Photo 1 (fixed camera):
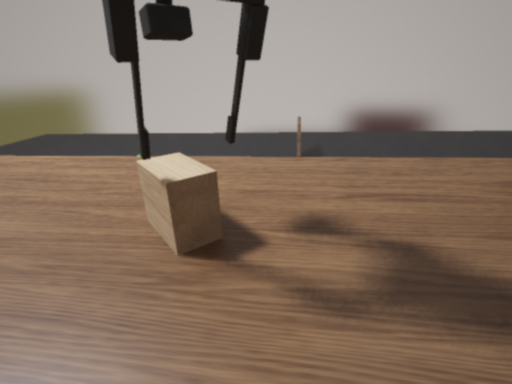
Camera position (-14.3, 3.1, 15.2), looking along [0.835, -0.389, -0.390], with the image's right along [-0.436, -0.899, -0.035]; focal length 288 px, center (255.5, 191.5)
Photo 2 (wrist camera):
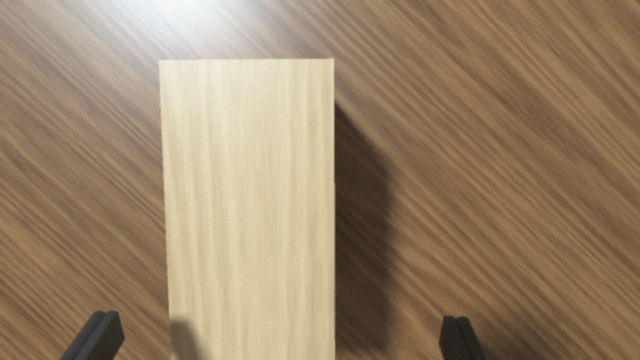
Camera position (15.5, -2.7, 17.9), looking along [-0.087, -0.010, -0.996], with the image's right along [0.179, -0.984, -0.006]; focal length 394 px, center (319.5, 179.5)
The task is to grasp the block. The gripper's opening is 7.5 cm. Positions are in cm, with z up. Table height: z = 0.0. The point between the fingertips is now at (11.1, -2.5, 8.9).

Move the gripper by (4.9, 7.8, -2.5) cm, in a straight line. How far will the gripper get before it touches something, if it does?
About 6.7 cm

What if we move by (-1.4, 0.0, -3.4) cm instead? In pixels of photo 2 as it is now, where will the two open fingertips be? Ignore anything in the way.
(169, 318) and (400, 321)

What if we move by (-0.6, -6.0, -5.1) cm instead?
(350, 306) and (555, 309)

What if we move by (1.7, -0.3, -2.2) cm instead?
(181, 234) and (440, 237)

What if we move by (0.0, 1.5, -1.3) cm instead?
(93, 293) and (372, 297)
